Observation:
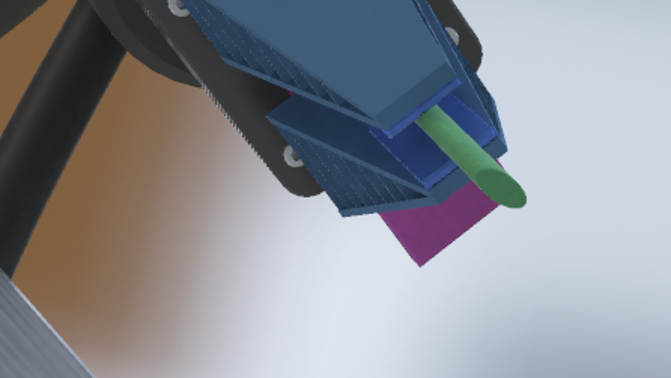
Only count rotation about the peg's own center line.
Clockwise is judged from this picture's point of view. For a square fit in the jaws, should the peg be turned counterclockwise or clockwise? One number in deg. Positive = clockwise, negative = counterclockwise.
18
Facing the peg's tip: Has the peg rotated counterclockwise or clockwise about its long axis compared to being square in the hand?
counterclockwise
